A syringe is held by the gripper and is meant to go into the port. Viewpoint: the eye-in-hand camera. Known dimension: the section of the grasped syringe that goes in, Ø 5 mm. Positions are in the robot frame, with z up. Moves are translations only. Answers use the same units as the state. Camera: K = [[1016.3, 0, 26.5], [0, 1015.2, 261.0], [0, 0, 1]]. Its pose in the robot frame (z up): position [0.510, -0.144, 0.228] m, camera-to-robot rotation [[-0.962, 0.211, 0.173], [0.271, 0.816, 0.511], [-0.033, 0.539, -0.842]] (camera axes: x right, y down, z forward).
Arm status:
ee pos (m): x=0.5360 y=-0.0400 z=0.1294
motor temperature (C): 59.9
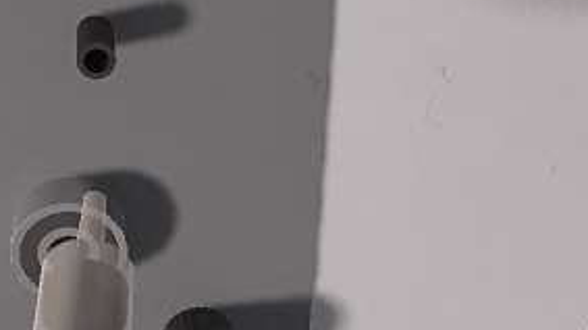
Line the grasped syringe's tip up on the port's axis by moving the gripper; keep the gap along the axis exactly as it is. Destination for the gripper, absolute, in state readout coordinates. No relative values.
x=0.5339 y=-0.0407 z=0.1294
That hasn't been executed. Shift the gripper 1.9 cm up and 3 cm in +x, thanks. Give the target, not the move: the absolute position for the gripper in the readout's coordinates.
x=0.5660 y=-0.0400 z=0.1484
